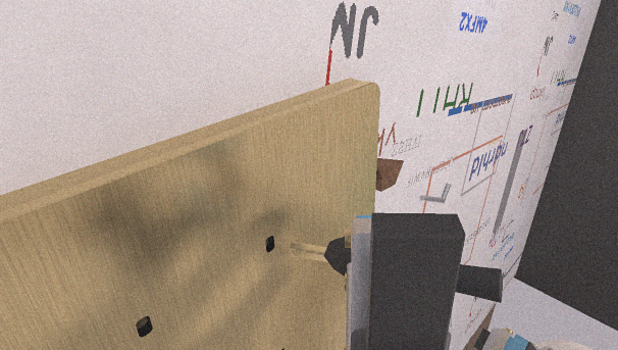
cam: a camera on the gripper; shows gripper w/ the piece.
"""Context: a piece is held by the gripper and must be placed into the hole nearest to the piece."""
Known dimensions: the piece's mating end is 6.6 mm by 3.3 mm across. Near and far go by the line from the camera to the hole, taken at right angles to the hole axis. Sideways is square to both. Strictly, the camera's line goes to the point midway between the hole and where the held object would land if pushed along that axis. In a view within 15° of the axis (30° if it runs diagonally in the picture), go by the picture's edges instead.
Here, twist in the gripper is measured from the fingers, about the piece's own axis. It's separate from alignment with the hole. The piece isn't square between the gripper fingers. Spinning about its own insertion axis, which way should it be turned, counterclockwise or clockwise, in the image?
clockwise
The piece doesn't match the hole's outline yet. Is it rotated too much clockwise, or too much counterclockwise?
It's rotated too much counterclockwise.
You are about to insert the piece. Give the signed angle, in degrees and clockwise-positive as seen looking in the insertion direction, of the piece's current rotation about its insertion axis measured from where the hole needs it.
-24°
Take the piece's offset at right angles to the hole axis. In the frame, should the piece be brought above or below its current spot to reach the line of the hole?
Below
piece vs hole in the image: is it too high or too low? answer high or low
high
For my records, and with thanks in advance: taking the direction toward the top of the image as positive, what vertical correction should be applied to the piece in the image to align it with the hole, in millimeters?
-3.7 mm
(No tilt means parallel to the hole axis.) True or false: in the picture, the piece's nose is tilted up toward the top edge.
False
